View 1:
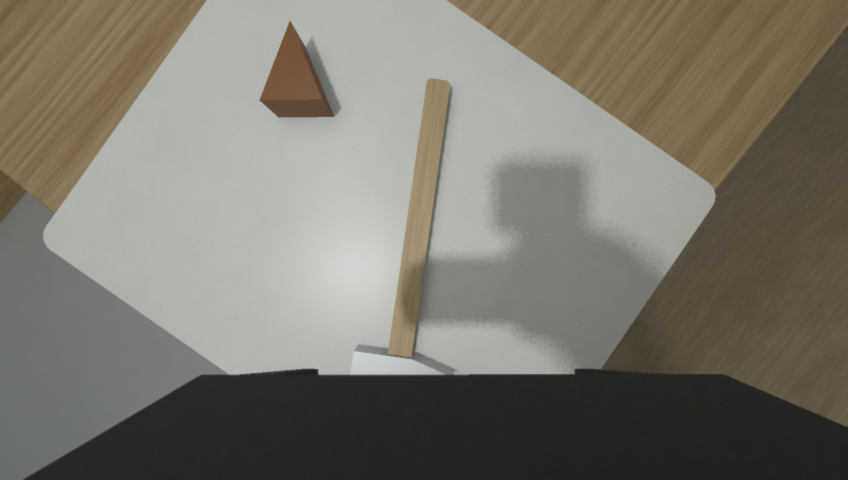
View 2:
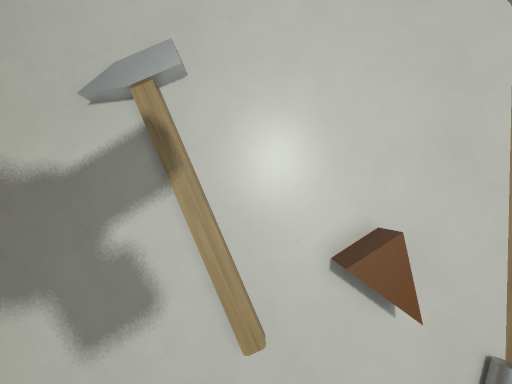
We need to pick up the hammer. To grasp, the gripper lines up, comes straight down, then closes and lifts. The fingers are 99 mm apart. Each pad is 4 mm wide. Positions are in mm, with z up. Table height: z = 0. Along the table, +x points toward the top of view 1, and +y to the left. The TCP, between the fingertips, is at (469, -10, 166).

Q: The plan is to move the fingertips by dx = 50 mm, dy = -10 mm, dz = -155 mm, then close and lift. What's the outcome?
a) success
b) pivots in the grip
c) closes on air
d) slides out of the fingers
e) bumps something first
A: b

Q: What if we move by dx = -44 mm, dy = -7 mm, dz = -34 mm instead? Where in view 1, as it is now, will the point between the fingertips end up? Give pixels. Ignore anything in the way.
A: (456, 444)

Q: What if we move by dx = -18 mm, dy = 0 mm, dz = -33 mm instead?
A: (442, 391)

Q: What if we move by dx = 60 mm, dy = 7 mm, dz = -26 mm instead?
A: (428, 221)

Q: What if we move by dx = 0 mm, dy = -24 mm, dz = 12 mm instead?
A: (516, 384)

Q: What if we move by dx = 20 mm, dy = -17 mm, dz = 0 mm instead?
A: (489, 322)

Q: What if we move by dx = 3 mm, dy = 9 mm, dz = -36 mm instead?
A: (422, 343)

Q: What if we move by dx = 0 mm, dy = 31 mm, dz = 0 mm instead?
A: (365, 374)

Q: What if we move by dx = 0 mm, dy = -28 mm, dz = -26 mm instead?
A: (504, 355)
